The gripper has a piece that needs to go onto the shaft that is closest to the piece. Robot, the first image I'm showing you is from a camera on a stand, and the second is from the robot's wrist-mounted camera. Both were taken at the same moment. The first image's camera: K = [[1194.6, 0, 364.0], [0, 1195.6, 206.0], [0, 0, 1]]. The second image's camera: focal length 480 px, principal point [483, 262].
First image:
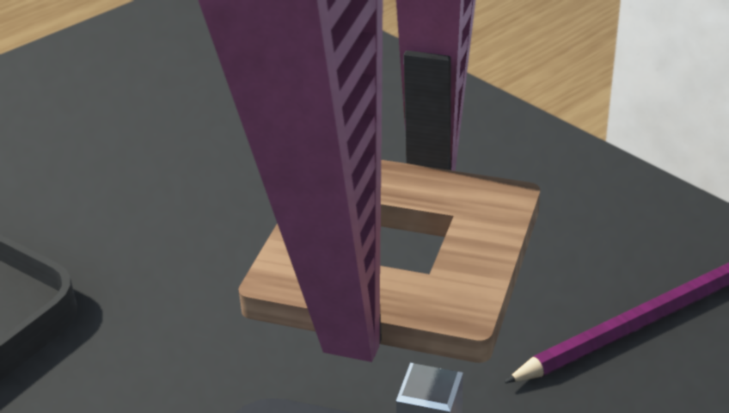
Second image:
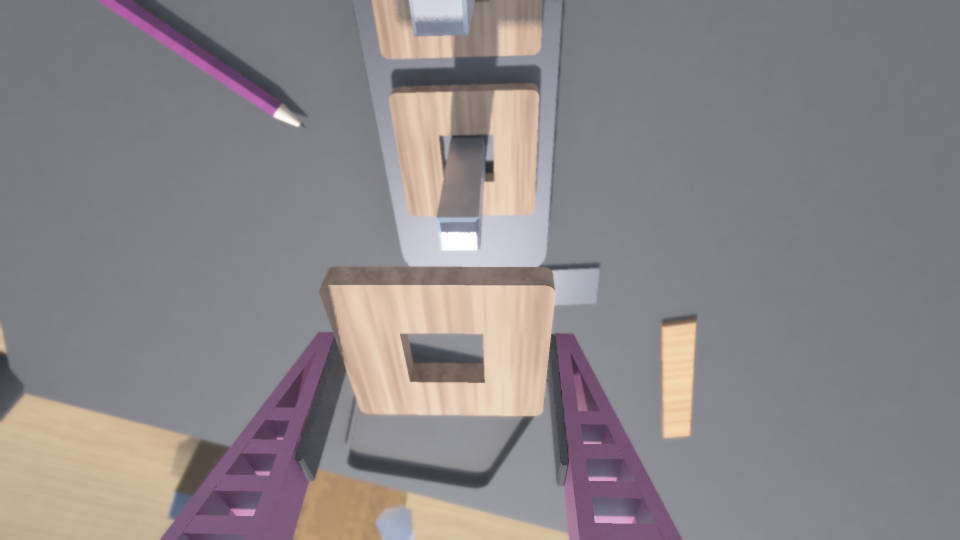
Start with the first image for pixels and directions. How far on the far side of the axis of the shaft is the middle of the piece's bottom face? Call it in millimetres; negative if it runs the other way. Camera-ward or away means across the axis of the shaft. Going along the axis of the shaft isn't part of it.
3.2

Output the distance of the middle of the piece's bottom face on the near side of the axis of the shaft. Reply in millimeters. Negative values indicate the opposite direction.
-3.2

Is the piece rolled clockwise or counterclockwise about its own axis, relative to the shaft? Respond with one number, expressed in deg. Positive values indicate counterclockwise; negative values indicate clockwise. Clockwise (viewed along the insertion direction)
-1.0

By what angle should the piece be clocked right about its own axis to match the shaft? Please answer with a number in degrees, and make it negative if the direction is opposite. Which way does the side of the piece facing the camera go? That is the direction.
1.0

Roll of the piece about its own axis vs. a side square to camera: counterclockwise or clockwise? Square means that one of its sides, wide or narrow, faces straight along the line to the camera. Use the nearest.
clockwise
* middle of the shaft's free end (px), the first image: [429, 383]
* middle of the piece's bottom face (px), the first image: [396, 259]
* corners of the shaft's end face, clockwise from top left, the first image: [413, 363], [457, 371], [447, 404], [401, 395]
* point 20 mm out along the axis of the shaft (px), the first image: [429, 315]
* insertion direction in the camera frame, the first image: [0.03, 0.80, 0.60]
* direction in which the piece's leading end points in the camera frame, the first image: [0.04, 0.79, 0.61]
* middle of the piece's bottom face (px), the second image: [446, 339]
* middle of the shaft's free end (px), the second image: [458, 236]
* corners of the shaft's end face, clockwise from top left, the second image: [439, 222], [475, 221], [477, 249], [443, 249]
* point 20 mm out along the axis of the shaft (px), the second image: [453, 283]
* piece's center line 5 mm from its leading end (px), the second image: [444, 356]
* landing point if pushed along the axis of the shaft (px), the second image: [456, 255]
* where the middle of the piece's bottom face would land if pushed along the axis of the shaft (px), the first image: [399, 373]

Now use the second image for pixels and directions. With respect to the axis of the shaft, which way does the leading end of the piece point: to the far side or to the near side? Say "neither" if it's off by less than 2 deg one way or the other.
neither

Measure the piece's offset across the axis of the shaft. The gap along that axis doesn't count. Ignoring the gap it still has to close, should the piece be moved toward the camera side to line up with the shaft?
Yes
